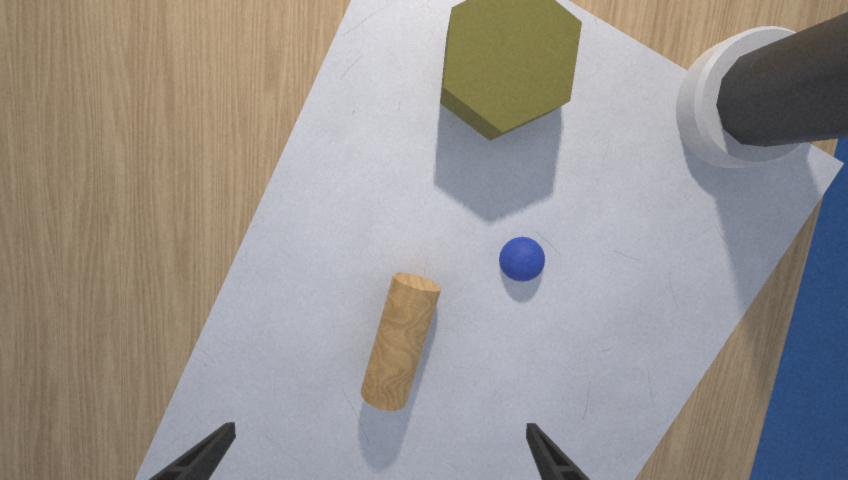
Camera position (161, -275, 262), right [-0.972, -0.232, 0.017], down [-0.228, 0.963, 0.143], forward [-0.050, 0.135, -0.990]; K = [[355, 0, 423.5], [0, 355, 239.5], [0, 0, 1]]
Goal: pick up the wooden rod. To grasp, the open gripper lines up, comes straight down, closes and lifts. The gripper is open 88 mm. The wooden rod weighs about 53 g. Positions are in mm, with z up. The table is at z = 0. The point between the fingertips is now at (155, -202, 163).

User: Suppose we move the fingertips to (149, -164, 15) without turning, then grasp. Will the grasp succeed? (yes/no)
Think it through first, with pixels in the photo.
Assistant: Open fingertips: (338, 340) and (459, 341)
Their height above the table: 15 mm
Way in: clear.
The fingers overlap it by 21 mm from their tips.
Width at the pads: 38 mm
Once gripped, the pads press on it about 15° from head-on.
Weight: about 53 g
Center of mass: (400, 339), 2 mm horizontally from the middle of where it's gripped
The pads can hold that.
Answer: yes
